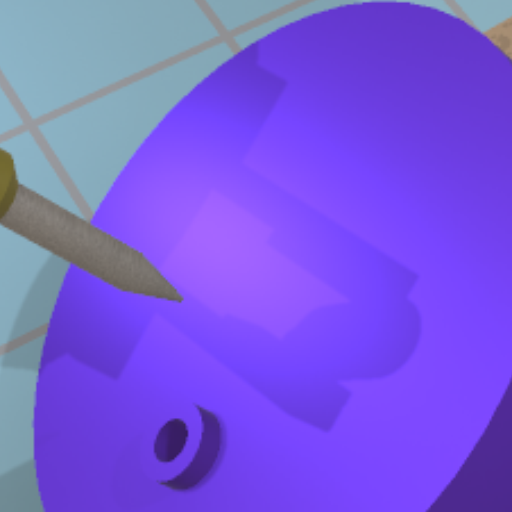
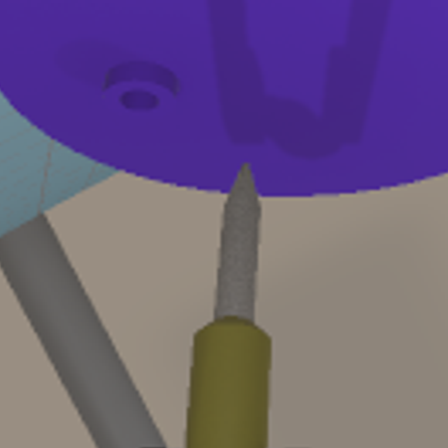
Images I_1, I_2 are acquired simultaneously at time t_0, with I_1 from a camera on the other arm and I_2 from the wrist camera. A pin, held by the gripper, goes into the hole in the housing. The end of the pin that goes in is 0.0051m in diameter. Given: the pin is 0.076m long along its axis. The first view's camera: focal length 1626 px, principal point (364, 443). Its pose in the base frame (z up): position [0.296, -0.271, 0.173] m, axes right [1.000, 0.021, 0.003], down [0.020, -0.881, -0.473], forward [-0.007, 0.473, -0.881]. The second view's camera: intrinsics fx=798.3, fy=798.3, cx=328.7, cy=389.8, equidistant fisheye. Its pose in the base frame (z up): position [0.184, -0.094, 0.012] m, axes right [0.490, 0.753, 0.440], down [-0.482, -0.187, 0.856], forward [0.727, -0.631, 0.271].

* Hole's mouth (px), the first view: (170, 440)
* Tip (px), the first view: (181, 299)
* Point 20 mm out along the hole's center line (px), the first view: (50, 382)
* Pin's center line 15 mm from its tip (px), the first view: (79, 242)
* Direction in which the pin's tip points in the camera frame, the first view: [0.72, 0.38, 0.58]
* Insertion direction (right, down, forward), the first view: [0.62, 0.33, 0.71]
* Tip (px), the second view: (246, 163)
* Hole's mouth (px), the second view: (139, 100)
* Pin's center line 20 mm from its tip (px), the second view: (236, 288)
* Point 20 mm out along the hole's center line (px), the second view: (126, 225)
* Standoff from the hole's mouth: 10.5 mm
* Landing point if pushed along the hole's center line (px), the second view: (249, 100)
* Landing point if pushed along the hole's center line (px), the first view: (240, 333)
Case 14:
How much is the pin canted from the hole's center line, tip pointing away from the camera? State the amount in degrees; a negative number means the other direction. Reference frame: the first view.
-10
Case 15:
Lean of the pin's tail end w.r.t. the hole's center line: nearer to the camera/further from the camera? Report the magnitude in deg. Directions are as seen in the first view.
Further, 10°
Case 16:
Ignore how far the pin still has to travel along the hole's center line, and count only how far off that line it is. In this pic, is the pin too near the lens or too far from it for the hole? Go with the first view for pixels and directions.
Too near
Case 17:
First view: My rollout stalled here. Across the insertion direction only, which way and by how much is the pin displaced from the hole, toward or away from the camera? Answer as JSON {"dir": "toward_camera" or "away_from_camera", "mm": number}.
{"dir": "toward_camera", "mm": 2.3}
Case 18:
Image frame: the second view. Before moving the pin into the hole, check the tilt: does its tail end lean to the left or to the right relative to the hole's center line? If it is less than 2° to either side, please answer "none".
Left
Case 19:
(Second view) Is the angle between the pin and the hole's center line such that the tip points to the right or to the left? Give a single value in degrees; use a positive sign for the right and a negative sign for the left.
3
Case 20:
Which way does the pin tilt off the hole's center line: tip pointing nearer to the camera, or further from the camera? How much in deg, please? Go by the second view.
Further, 10°
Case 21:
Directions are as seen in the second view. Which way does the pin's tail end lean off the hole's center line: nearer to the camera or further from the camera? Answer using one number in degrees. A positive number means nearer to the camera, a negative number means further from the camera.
10
